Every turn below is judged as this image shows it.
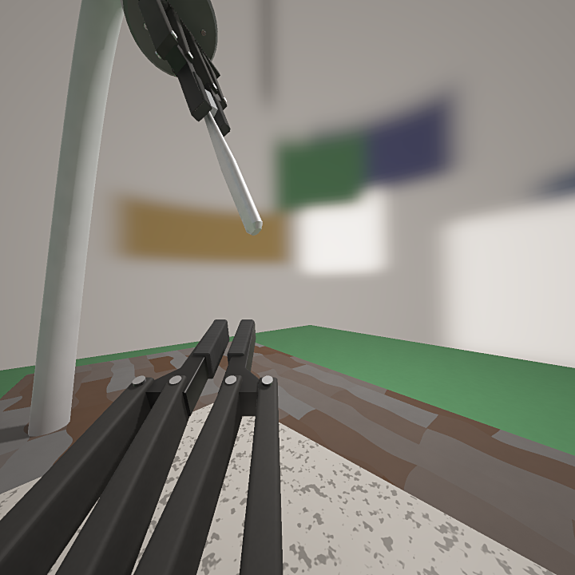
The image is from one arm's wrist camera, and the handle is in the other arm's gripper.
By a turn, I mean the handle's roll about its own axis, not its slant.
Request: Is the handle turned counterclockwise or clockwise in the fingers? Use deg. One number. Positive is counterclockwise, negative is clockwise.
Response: 19
